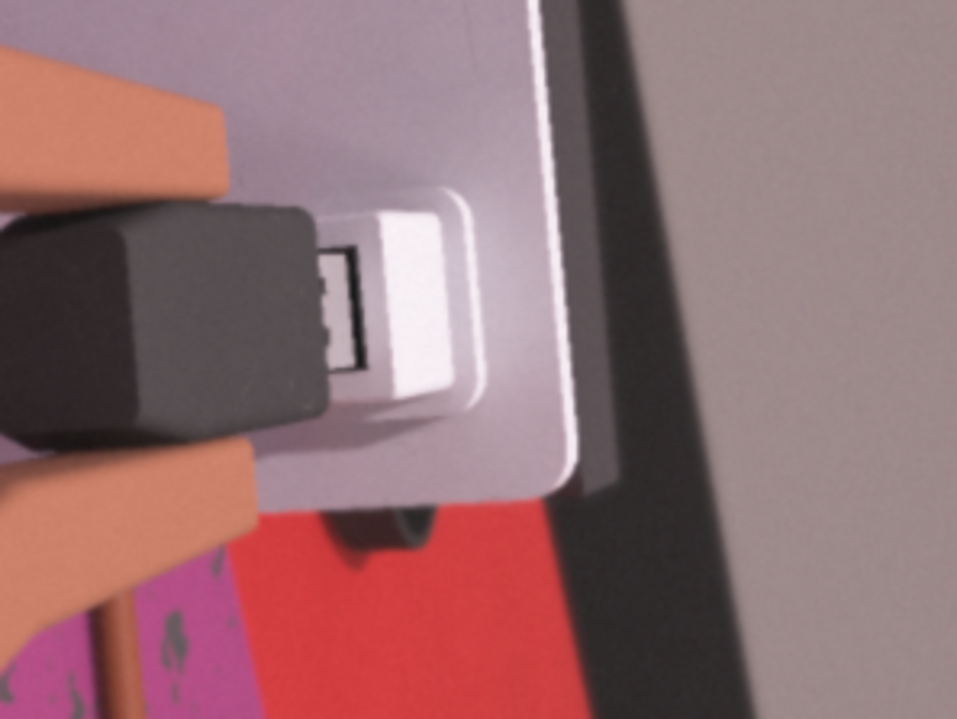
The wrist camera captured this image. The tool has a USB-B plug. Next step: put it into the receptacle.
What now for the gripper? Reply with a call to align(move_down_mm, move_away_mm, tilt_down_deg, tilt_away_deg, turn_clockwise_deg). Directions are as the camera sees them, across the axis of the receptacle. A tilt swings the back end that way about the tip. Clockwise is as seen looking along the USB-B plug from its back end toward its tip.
align(-0.1, 0.1, 0, 0, 0)

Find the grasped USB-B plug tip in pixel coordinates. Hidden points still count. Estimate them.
(303, 314)

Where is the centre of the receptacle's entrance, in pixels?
(308, 312)

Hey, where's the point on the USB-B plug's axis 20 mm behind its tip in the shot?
(193, 321)

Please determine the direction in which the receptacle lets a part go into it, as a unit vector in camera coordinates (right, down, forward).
[0.40, -0.03, 0.92]

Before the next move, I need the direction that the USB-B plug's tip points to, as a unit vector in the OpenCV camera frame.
[0.40, -0.02, 0.91]

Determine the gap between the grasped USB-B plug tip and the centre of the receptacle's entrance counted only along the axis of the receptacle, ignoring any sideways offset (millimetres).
1.5

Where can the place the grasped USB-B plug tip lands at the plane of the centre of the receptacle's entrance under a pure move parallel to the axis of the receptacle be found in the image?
(310, 313)

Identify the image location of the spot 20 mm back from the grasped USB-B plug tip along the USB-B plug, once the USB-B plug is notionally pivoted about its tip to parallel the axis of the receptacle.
(194, 323)
